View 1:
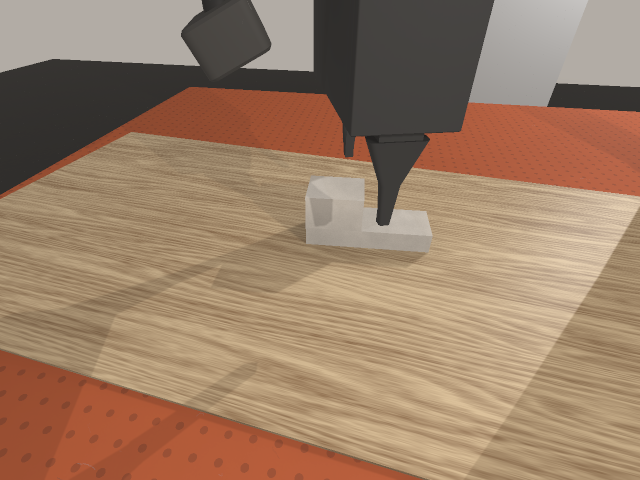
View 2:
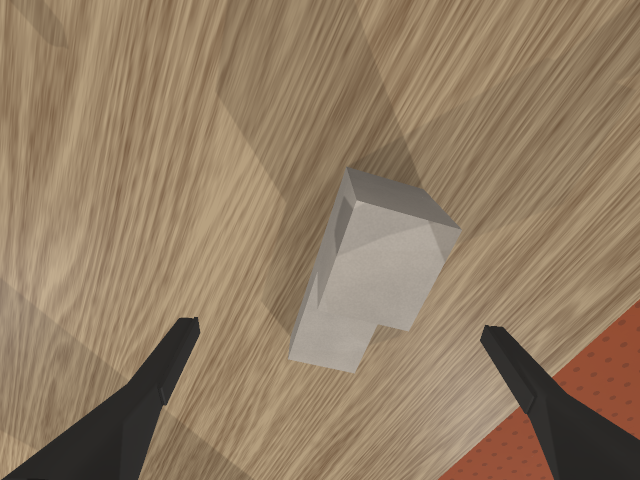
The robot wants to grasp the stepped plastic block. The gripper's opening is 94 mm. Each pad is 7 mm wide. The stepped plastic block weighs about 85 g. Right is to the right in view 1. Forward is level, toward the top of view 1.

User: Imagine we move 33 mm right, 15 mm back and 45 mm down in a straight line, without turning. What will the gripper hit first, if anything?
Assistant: Nothing
